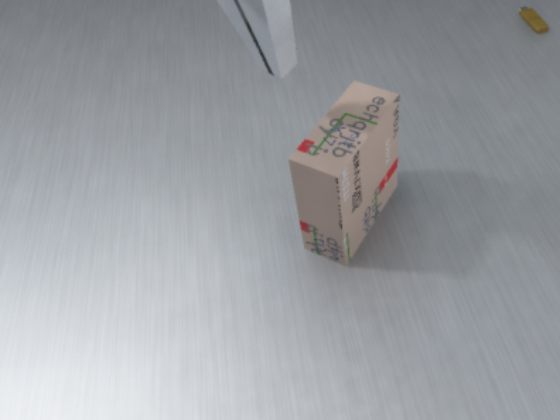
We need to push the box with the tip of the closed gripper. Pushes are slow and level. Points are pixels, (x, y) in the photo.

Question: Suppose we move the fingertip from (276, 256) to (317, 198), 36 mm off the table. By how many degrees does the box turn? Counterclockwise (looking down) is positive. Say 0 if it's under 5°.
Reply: -13
